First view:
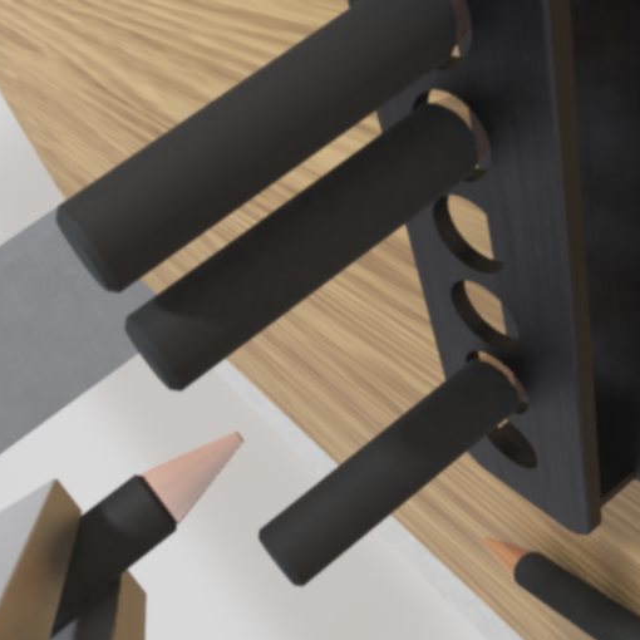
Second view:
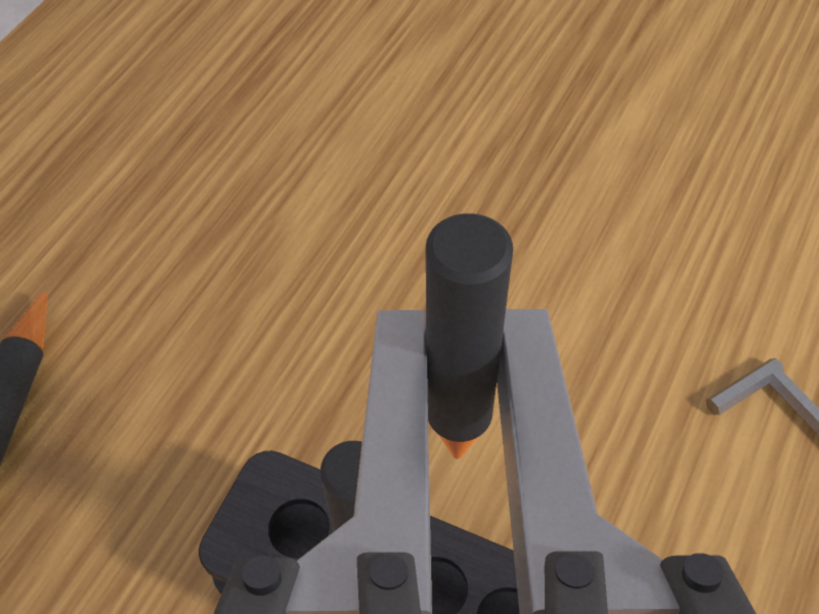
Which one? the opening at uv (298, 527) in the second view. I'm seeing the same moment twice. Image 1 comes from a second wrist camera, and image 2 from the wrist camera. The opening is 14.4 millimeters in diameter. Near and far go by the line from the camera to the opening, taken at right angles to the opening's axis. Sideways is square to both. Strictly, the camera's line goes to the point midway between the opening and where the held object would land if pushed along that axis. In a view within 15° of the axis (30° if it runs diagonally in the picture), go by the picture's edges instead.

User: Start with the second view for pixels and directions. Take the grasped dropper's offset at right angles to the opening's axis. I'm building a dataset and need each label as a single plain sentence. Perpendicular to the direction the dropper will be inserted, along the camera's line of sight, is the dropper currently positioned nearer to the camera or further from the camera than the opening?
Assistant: It is positioned nearer to the camera.
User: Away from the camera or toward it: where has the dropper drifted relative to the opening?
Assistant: Toward it
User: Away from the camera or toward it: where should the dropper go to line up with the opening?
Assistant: Away from it
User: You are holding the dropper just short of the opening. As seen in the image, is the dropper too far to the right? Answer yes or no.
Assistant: Yes
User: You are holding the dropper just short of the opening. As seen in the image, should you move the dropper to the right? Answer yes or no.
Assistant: No
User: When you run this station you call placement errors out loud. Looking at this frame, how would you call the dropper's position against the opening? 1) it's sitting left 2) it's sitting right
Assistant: 2
